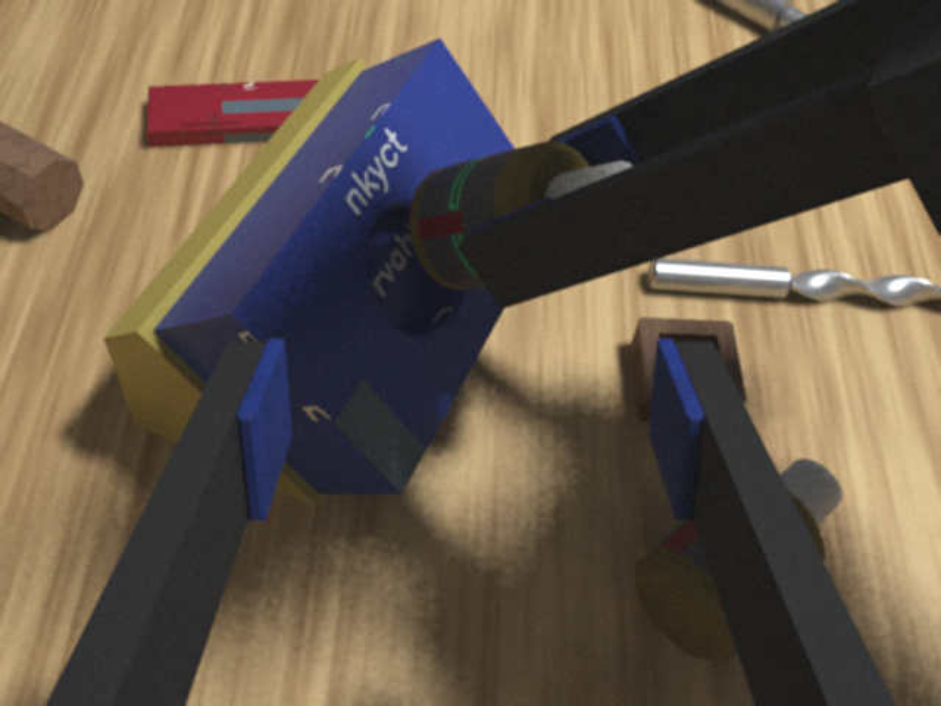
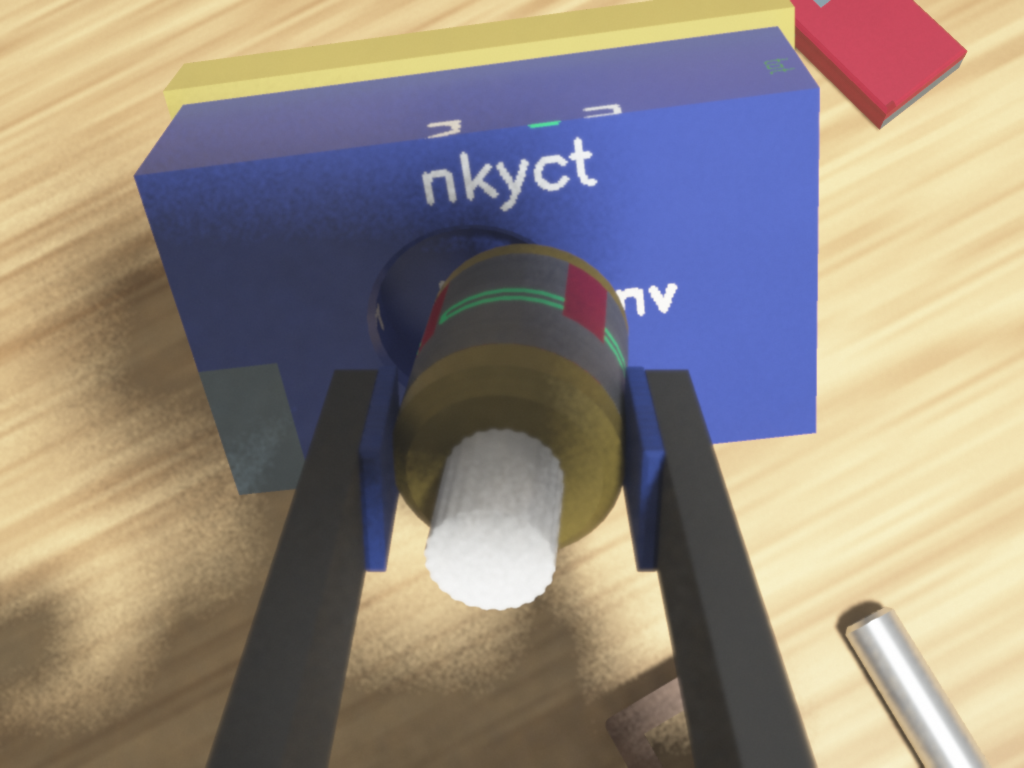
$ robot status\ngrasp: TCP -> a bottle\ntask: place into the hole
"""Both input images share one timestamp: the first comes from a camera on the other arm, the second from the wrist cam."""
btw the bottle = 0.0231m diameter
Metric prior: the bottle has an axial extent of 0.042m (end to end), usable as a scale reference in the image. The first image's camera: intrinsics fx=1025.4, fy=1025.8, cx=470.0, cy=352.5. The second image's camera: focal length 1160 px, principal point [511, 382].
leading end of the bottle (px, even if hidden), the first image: [450, 229]
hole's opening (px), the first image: [417, 269]
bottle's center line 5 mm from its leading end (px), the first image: [468, 226]
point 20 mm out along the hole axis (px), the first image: [496, 252]
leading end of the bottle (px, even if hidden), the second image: [530, 325]
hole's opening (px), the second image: [473, 322]
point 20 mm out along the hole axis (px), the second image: [468, 413]
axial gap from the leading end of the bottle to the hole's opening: 6.1 mm
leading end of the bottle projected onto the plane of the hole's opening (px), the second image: [529, 300]
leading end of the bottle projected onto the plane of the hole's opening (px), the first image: [427, 235]
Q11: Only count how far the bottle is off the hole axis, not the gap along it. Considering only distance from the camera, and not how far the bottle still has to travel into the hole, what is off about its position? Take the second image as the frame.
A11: It is too close to the camera
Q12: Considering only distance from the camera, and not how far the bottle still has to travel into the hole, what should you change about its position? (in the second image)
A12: Move it farther from the camera
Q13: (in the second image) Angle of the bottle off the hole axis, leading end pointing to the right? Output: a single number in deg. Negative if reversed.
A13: 6
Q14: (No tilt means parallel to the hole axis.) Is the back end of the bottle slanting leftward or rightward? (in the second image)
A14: It slants leftward.
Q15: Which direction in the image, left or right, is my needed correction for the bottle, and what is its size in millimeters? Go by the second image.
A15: Left, 6.8 mm
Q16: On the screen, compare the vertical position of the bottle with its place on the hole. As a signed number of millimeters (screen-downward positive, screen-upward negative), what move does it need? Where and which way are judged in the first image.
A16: +5.8 mm
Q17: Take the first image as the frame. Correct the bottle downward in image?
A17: Yes
